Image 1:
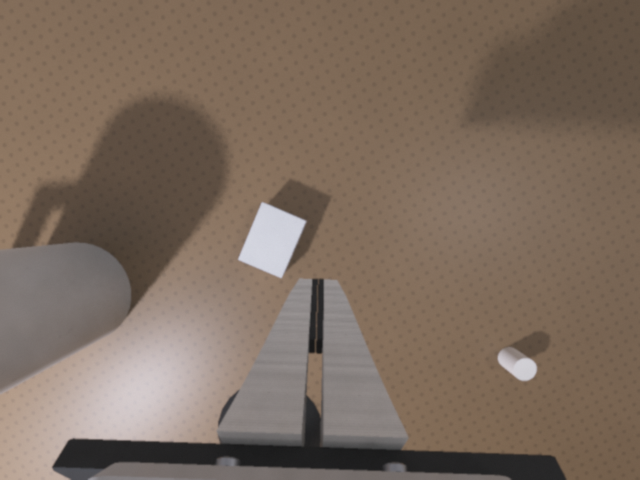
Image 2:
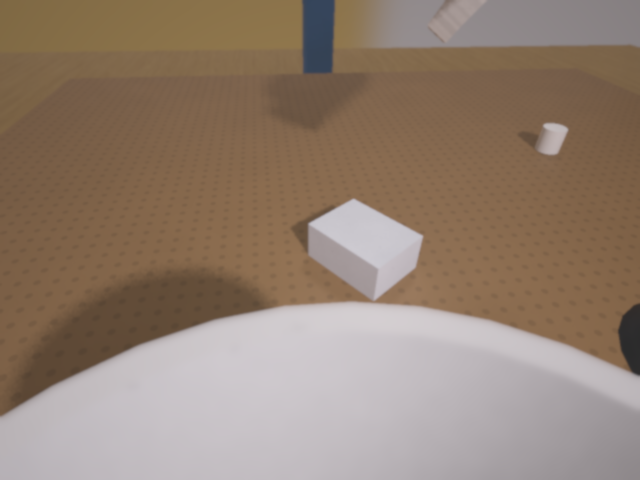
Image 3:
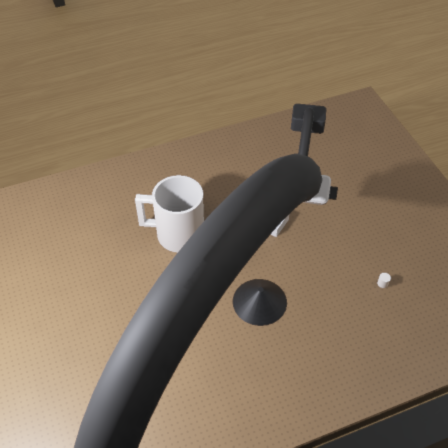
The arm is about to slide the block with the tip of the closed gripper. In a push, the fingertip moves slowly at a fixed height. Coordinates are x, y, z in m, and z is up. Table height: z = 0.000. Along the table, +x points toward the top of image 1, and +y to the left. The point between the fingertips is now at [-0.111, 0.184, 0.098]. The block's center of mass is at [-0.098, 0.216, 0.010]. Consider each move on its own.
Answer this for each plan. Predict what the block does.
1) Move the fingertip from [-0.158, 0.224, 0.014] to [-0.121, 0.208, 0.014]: It slides, and turns counterclockwise by about 10° (seen from above).
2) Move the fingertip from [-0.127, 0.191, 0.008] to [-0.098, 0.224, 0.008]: It slides, and turns clockwise by about 55° (seen from above).
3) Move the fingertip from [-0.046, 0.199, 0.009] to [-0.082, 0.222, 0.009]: It slides, and turns counterclockwise by about 25° (seen from above).
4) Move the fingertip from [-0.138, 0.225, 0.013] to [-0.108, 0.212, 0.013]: It slides, and turns counterclockwise by about 25° (seen from above).
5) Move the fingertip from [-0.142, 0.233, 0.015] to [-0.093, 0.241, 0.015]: It slides, and turns clockwise by about 40° (seen from above).
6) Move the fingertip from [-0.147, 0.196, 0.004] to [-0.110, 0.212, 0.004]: It slides, and turns clockwise by about 10° (seen from above).
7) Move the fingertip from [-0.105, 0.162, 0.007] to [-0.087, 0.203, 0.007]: It slides, and turns counterclockwise by about 15° (seen from above).
